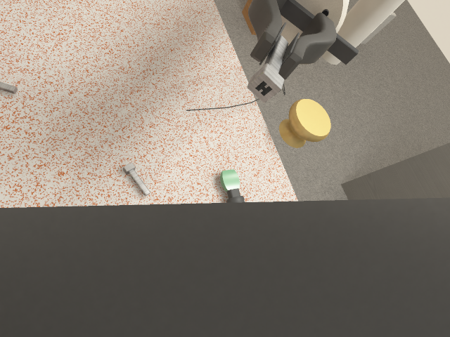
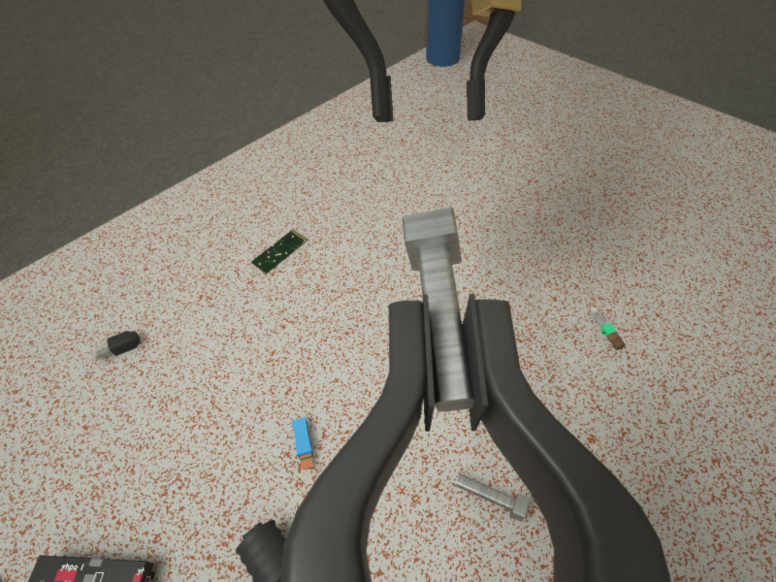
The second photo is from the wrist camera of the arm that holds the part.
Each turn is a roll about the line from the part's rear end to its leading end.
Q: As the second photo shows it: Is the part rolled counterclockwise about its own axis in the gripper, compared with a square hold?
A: Yes
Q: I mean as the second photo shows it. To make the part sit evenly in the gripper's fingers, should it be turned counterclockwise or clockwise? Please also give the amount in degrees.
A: Clockwise, 11°
